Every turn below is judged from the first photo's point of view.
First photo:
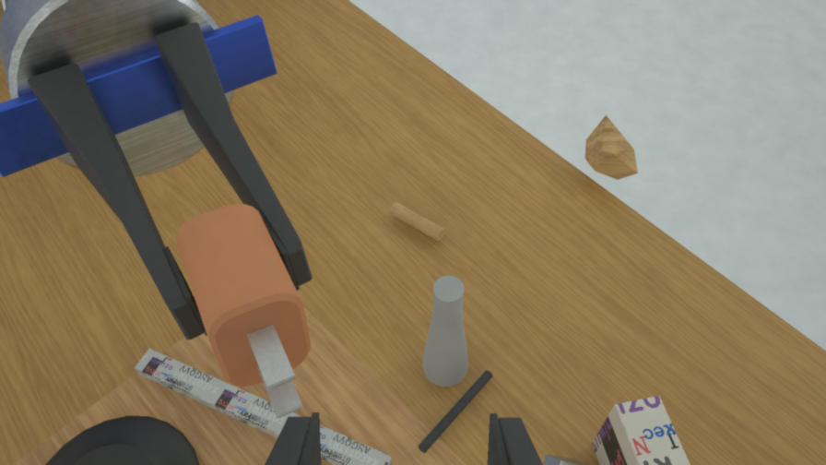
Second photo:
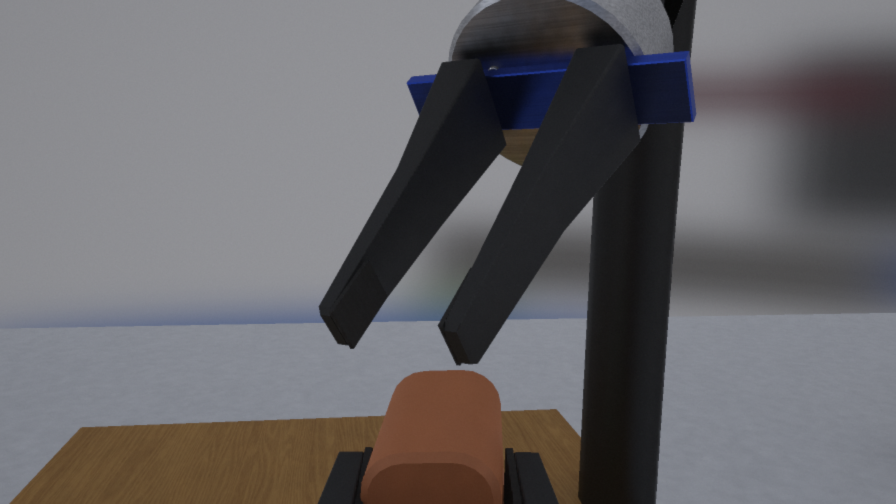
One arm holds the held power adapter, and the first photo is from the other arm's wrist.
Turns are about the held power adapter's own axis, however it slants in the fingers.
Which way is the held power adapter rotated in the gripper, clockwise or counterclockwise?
clockwise
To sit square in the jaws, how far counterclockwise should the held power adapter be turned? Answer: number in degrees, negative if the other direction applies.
4
